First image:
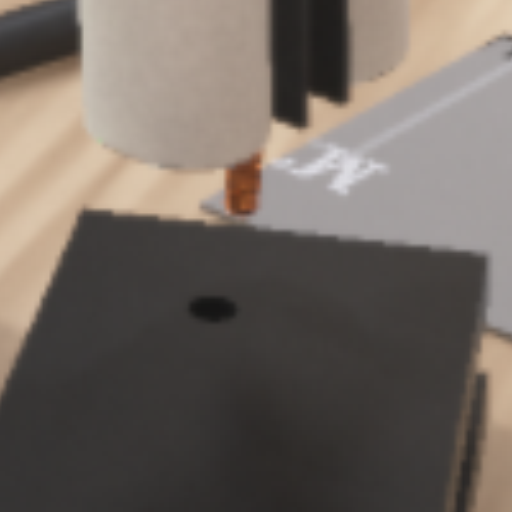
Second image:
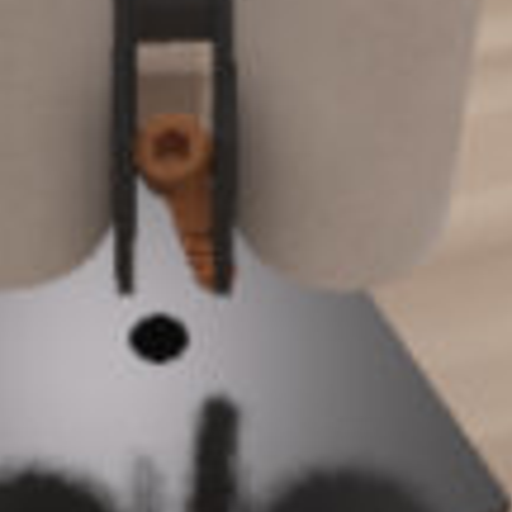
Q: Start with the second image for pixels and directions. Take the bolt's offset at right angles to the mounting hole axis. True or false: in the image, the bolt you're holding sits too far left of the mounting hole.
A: False

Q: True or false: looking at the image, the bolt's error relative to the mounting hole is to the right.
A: True

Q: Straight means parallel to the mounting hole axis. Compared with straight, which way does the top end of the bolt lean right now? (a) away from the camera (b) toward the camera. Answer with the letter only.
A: b

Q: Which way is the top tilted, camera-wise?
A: Toward the camera.

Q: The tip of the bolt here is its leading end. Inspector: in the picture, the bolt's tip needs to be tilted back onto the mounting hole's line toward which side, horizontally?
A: Left

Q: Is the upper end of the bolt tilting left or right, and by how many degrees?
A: Left, 9 degrees
